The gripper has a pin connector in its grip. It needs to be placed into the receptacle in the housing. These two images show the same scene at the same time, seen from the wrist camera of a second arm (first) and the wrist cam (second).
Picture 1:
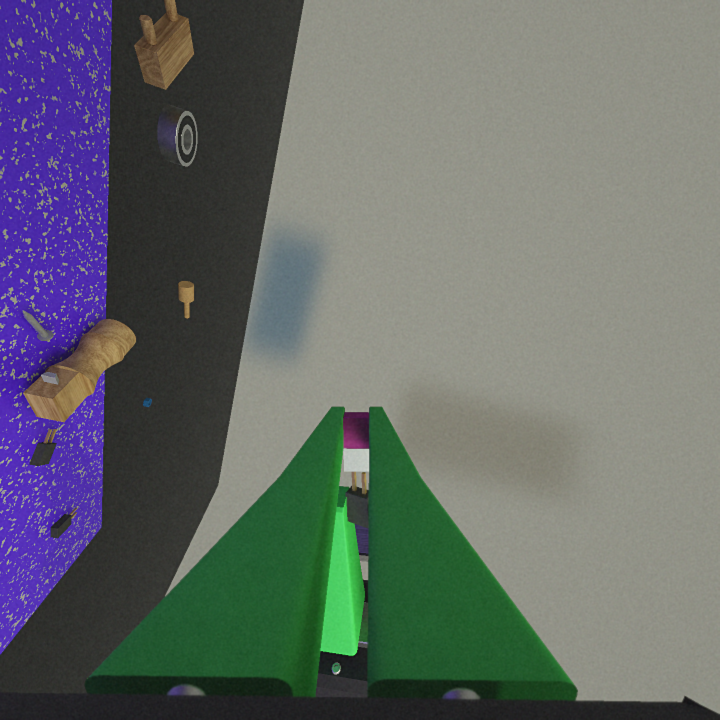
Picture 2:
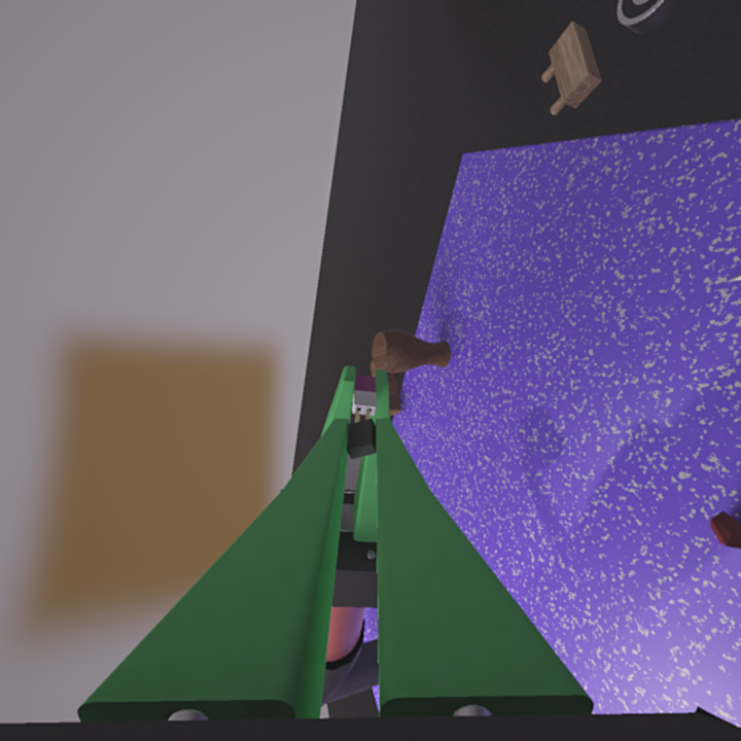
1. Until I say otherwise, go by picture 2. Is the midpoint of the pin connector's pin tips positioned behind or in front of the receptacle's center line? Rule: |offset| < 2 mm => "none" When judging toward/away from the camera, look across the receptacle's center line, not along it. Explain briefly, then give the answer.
Picture 2: tip at (362, 411), receptacle at (364, 409)
Picture 1: tip at (358, 471), receptacle at (356, 468)
Let g be the gap along the axis, d the offset away from picture 2's camera, and s the offset to the right in picture 2
s ≈ -0.7 mm
In picture 2 it looks 0.6 mm out along the axis: 0.62 g + 0.79 d = 0.6
In picture 1 it looks 1.5 mm out along the axis: 0.84 g + 0.54 d - 0.09 s = 1.5
Solving: g = 2.5 mm, d = -1.2 mm
Answer: none
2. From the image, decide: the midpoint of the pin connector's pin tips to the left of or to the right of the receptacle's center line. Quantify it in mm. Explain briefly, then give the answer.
Tip at (362, 411), receptacle at (364, 409)
Gap along the axis ≈ 2.3 mm
Pushed straight in, it lands at (362, 408)
Its miss has a component of 1.6 px to the left
Scale that way ≈ 2.1 px/mm
Offset = 1.6 / 2.1 = 0.8 mm
Answer: 0.8 mm left
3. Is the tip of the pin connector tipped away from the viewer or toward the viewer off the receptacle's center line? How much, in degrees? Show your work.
If it were straight, the pin connector would be seen about 38° from end-on
It's seen about 38° from end-on
Its tail end leans 38 - 38 = 0°
Answer: 0 deg
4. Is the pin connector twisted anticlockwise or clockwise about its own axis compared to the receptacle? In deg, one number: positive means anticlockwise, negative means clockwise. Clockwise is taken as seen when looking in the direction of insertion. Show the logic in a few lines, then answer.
Across its tip, its midline runs from (356, 413) to (369, 409)
Matched to the receptacle, that would run from (355, 410) to (369, 412)
So it's rolled about 26° anticlockwise
Answer: 26
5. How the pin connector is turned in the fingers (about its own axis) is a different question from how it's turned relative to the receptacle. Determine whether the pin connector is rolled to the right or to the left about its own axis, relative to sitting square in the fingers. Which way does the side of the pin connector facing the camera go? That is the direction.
left
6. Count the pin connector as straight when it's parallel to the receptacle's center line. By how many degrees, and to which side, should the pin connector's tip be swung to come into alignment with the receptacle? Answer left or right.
2 degrees, left
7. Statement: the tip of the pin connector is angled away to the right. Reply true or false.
true
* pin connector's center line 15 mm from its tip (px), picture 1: (359, 500)
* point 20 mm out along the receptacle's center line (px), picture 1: (356, 506)
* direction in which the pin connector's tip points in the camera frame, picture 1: [-0.03, -0.96, -0.27]
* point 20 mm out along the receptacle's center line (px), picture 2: (364, 438)
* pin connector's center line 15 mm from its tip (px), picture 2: (362, 432)
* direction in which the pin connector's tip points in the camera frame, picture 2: [-0.01, -0.52, 0.85]
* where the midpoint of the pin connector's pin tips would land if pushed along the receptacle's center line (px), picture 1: (358, 467)
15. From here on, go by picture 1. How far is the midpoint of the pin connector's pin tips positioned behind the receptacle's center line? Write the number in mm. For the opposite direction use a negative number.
0.9
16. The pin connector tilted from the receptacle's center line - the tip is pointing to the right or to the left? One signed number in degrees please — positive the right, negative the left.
-2
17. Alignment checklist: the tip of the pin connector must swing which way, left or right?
right
